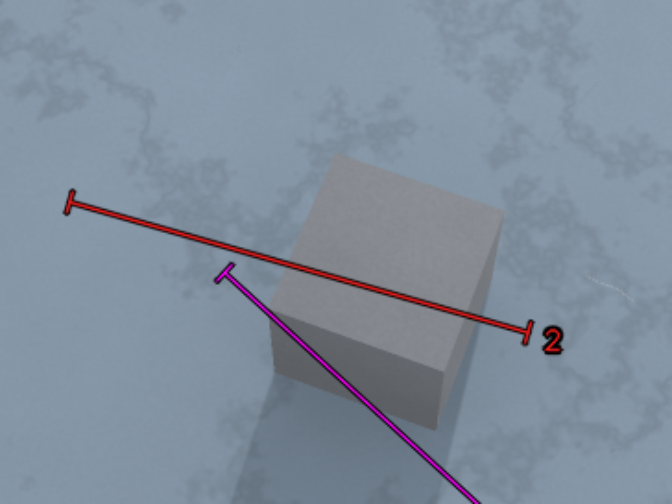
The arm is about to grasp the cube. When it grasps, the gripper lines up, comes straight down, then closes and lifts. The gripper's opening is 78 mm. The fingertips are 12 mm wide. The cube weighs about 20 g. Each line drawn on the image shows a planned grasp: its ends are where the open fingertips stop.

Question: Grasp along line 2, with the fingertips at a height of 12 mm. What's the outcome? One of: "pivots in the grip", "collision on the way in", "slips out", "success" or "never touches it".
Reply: success
